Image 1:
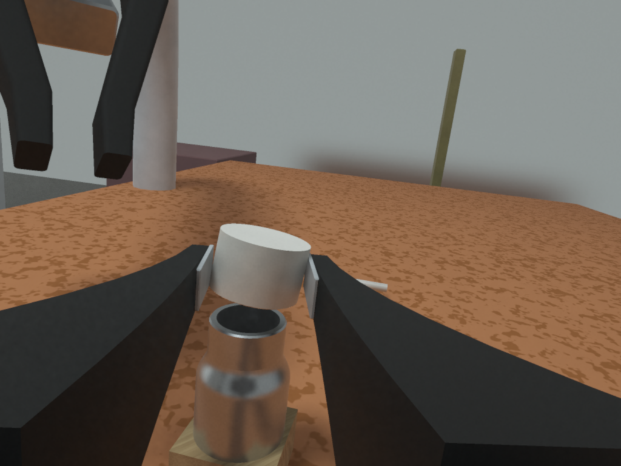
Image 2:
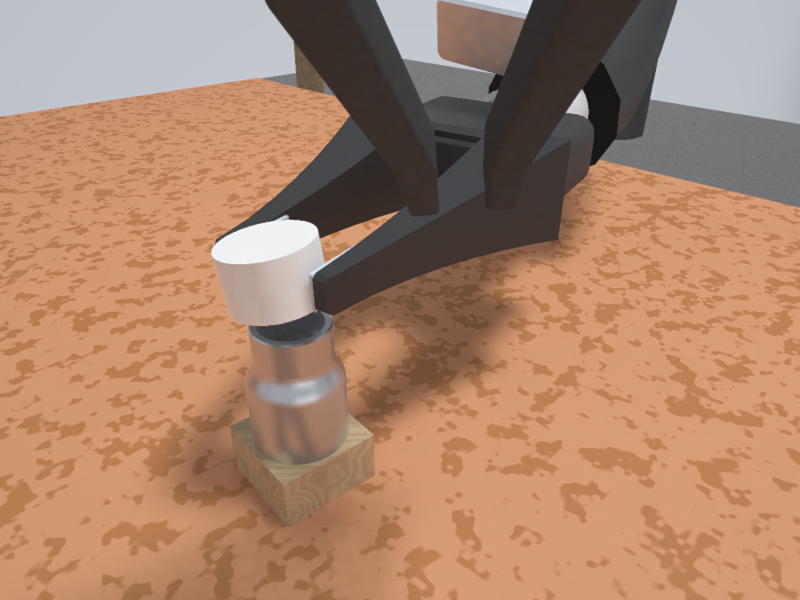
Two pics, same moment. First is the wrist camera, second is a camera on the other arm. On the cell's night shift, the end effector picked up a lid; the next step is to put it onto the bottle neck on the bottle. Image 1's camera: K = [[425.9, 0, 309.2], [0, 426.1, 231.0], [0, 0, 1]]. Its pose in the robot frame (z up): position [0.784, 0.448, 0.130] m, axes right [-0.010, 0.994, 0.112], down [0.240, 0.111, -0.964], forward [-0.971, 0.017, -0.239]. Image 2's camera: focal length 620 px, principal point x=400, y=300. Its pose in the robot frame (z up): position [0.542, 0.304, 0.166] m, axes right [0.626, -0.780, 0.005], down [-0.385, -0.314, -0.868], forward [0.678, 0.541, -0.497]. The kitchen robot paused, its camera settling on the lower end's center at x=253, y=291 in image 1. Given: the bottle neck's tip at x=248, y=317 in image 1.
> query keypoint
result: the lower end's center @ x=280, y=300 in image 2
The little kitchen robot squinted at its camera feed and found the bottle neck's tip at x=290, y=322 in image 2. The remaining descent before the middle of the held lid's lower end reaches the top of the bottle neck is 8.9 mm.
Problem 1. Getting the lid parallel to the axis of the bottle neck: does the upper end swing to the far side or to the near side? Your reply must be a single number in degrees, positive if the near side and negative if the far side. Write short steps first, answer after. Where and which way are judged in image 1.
Lower end at x=253, y=291
10 mm back along its center line: x=260, y=263
If it were straight, that would be at x=256, y=263
The difference has a component of 0.5 px to the far side
At about 0.96 px/mm, that's 0.5 / 0.96 = 0.5 mm
Its upper end leans asin(0.5 / 10) = 3° that way, so its lower end points to the near side
Answer: 3
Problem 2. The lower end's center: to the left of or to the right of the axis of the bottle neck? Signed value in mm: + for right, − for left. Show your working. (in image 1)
Lower end at x=253, y=291, bottle neck at x=248, y=317
Gap along the axis ≈ 8.9 mm
Pushed straight on, it lands at x=251, y=315
Its miss has a component of 2.9 px right
Scale that way ≈ 2.91 px/mm
Offset = 2.9 / 2.91 = 1.0 mm
Answer: 1.0
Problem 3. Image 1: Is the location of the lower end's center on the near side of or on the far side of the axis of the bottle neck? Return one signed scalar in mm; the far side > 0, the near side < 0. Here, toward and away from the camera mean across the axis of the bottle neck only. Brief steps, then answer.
Image 1: lower end at x=253, y=291, bottle neck at x=248, y=317
Image 2: lower end at x=280, y=300, bottle neck at x=290, y=322
Let g be the gap along the axis, d the offset away from image 1's camera, and s the offset to the right in image 1
s ≈ 1.0 mm
In image 1 it looks 9.1 mm out along the axis: 0.9 g + 0.44 d = 9.1
In image 2 it looks 7.1 mm out along the axis: 0.85 g - 0.37 d + 0.36 s = 7.1
Solving: g = 9.0 mm, d = 2.4 mm
Answer: 2.4
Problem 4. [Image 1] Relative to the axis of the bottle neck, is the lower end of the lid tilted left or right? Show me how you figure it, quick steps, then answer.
Lower end at x=253, y=291
10 mm back along its center line: x=260, y=263
If it were straight, that would be at x=256, y=263
The difference has a component of 3.9 px right
At about 2.97 px/mm, that's 3.9 / 2.97 = 1.3 mm
Its upper end leans asin(1.3 / 10) = 7° that way, so its lower end points left
Answer: left
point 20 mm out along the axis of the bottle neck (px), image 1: x=253, y=262
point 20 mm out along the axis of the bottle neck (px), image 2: x=285, y=265
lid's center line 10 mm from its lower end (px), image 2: x=272, y=270
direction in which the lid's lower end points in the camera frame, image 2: [0.14, 0.87, 0.47]
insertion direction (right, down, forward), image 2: [0.00, 0.87, 0.50]
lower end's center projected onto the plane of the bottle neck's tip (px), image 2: x=283, y=324
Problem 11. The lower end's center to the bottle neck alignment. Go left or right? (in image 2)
right
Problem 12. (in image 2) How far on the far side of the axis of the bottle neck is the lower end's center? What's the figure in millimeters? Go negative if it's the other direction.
-1.0
